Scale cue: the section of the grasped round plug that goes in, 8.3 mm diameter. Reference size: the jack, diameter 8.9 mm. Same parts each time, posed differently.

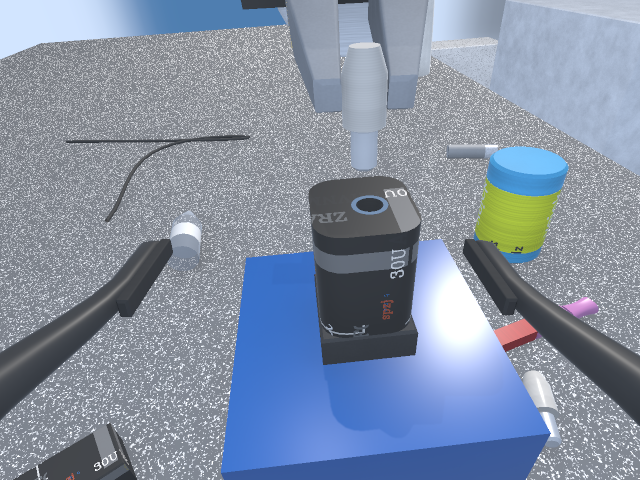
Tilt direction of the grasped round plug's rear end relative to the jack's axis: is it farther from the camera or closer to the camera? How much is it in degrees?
0°
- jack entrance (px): [369, 204]

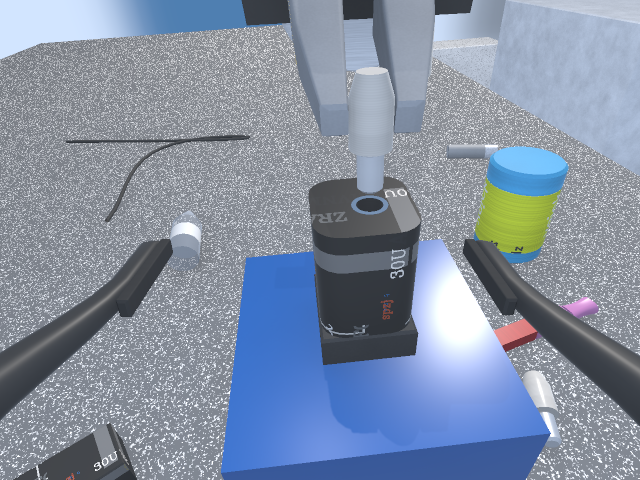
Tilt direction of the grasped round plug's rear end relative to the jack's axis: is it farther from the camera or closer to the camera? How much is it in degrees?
0°
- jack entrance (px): [369, 204]

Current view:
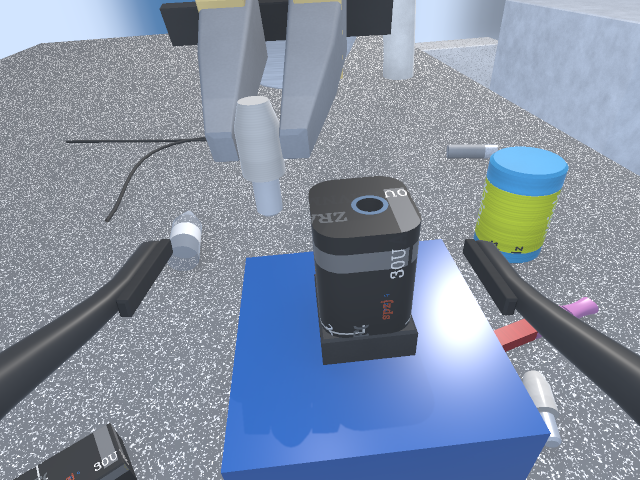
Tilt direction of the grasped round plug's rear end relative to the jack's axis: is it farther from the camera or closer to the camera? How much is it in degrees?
0°
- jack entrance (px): [369, 204]

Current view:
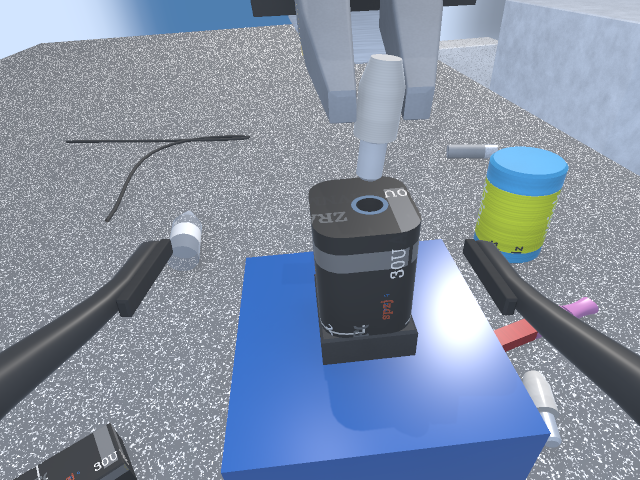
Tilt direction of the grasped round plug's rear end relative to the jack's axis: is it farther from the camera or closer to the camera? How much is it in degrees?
farther, 1°
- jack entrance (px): [369, 204]

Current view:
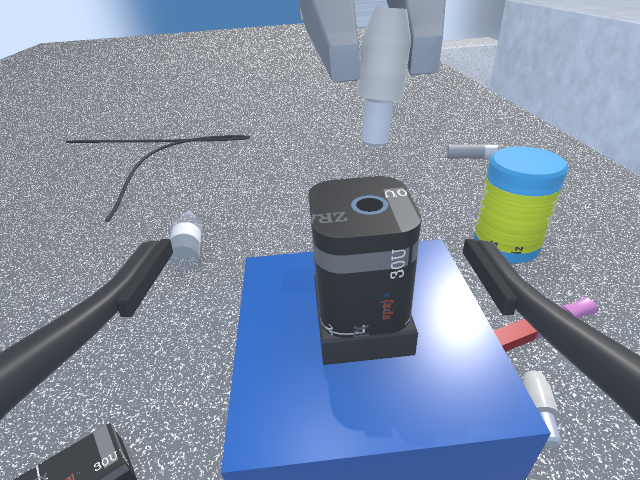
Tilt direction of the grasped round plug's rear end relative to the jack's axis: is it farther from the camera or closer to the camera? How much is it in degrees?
farther, 6°
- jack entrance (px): [369, 204]

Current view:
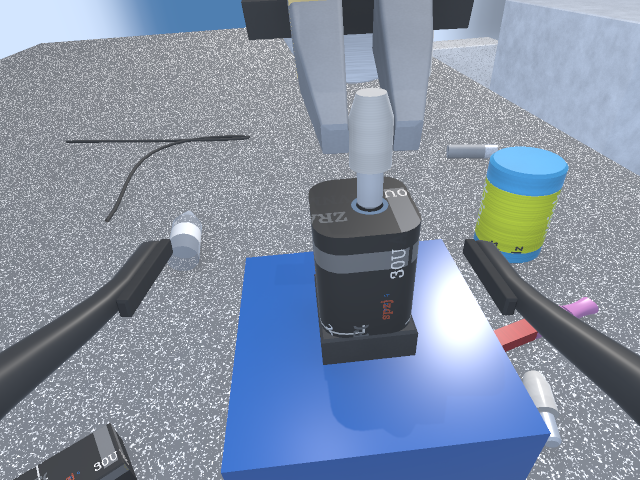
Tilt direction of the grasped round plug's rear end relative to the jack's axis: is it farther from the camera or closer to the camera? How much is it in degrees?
0°
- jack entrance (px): [369, 204]

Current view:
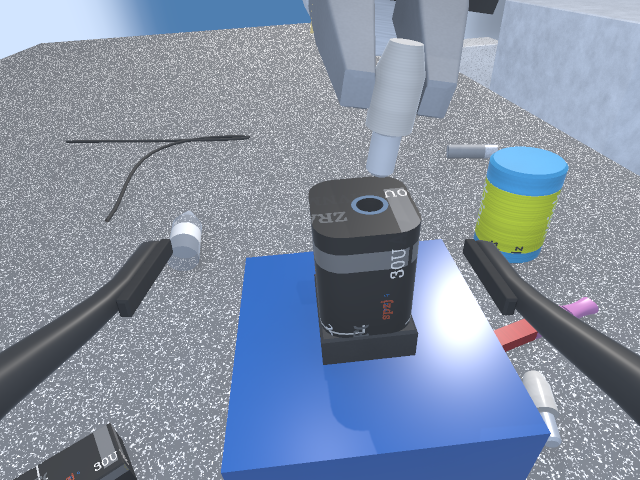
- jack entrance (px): [369, 204]

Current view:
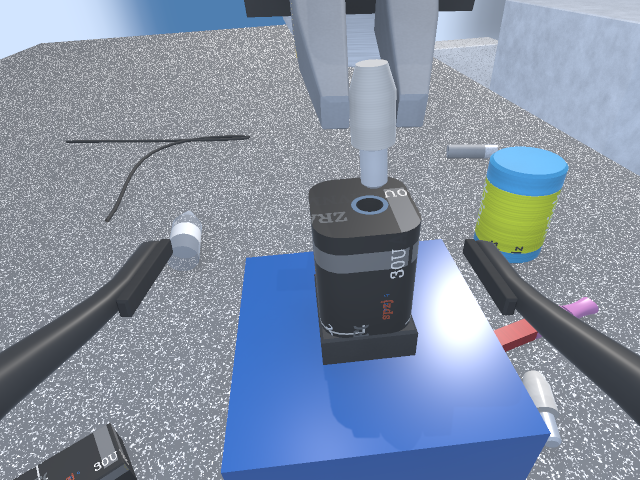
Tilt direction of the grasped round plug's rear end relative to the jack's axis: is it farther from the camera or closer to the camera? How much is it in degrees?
0°
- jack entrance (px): [369, 204]
